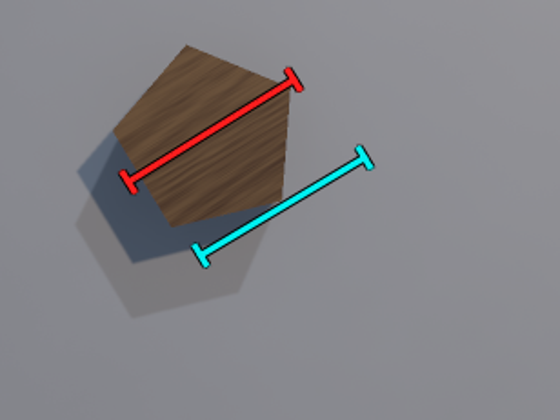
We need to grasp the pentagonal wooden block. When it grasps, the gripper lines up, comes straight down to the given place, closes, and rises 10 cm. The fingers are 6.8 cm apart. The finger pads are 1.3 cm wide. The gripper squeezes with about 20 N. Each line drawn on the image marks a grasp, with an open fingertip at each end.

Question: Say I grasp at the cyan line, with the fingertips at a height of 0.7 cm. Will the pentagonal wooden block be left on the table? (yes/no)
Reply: yes
